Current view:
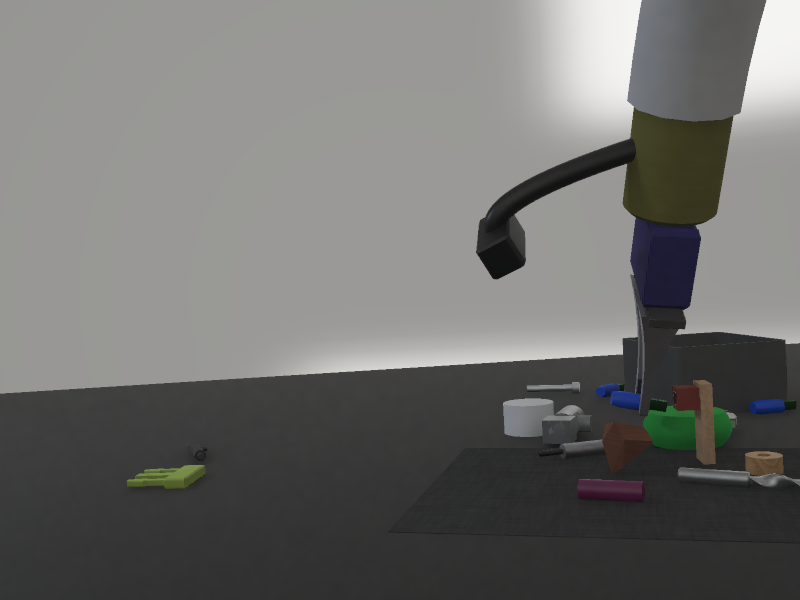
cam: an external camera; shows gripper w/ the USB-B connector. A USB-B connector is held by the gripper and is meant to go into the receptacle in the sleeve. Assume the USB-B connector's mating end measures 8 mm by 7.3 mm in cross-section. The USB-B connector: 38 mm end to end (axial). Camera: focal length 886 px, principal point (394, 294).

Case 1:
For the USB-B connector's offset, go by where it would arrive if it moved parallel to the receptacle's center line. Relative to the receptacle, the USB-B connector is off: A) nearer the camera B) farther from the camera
B
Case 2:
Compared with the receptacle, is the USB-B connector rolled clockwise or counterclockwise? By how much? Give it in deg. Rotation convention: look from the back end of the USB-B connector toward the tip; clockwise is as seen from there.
Hard to tell from this view: probably between 21 degrees clockwise and 20 degrees counterclockwise. A closer look or another angle would help.
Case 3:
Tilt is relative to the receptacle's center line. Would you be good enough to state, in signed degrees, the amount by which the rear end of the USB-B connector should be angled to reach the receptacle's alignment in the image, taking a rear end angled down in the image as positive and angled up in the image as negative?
+11°
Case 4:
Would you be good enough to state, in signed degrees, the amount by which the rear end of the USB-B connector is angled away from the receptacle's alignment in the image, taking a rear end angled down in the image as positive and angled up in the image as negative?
-11°
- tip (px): (665, 406)
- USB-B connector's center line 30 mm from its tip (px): (622, 399)
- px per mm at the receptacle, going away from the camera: 0.3
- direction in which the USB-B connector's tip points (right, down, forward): [0.98, 0.15, -0.11]
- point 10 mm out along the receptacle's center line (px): (659, 398)
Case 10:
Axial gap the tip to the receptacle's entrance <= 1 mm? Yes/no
yes
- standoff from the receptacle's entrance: 0.8 mm
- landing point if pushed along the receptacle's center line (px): (667, 406)
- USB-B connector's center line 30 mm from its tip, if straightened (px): (622, 408)
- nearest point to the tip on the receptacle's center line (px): (673, 398)
